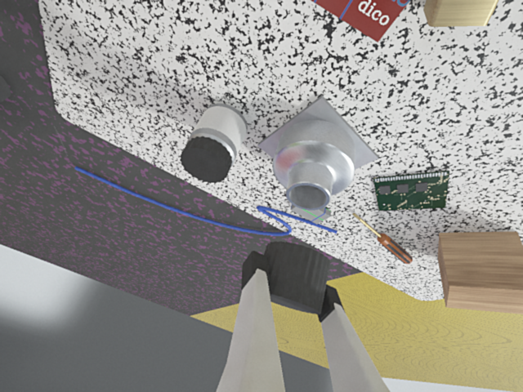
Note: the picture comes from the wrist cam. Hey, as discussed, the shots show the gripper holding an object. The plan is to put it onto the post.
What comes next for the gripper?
Tilt the object's rear end 4° right and 10° closer to the camera, pivoting on its leading end. Then guide it straight on.
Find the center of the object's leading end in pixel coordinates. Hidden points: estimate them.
[297, 254]
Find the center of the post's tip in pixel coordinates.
[307, 197]
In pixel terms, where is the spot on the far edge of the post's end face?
[305, 209]
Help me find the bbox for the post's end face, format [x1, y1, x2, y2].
[286, 183, 329, 210]
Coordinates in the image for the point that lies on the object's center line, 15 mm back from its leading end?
[291, 278]
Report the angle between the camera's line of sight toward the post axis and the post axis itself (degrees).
52
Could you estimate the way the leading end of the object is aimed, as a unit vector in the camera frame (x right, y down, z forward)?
[0.29, -0.85, 0.44]
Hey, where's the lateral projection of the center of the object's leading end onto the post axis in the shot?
[297, 254]
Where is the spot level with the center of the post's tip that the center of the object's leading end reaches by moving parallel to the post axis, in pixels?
[307, 197]
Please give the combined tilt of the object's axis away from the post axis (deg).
10
